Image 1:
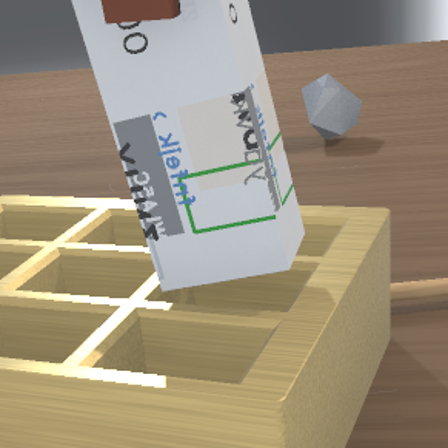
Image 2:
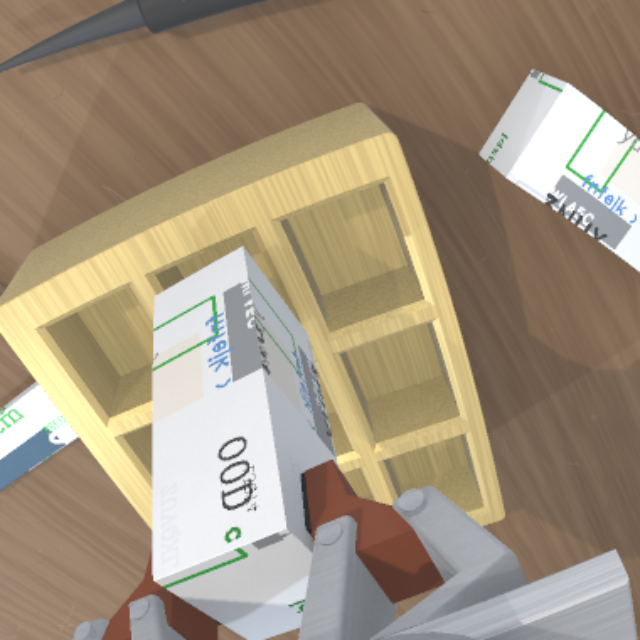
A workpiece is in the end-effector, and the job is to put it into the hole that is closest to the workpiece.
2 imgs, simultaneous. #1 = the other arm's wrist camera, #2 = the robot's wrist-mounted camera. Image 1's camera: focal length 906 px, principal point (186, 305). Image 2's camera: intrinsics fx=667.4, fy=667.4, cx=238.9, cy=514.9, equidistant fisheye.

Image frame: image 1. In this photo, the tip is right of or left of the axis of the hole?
Right
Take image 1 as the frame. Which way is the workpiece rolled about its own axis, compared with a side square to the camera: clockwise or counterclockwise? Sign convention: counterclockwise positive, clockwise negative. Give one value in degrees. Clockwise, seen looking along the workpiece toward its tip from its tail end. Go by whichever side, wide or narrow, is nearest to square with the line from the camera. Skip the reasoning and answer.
-18
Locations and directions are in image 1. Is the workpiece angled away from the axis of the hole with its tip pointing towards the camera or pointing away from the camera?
Towards
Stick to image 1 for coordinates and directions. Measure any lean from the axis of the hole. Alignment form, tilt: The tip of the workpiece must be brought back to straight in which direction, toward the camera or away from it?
The tip must be brought back 4° away from the camera.
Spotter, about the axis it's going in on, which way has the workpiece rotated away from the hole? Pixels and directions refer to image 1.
Counterclockwise
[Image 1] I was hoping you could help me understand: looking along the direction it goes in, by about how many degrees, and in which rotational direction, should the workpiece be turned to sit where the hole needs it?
7° clockwise
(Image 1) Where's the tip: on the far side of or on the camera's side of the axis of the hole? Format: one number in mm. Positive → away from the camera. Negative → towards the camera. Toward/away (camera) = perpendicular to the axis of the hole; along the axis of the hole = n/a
-2.1
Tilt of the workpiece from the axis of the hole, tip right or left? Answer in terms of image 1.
Right
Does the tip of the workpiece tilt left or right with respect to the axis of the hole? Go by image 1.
Right
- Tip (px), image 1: (235, 262)
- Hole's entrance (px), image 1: (233, 281)
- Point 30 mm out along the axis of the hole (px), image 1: (224, 181)
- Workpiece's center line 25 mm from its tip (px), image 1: (212, 179)
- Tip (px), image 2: (233, 315)
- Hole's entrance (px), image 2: (231, 311)
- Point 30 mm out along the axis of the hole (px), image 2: (230, 364)
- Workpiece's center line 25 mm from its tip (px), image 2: (241, 374)
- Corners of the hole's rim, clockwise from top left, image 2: (153, 277), (252, 235), (305, 345), (213, 379)
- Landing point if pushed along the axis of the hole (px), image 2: (234, 304)
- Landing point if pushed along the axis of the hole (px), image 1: (237, 283)
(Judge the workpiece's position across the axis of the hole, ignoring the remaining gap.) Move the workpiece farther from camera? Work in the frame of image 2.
Yes
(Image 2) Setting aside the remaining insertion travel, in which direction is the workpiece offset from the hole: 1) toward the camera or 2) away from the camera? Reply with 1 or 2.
1
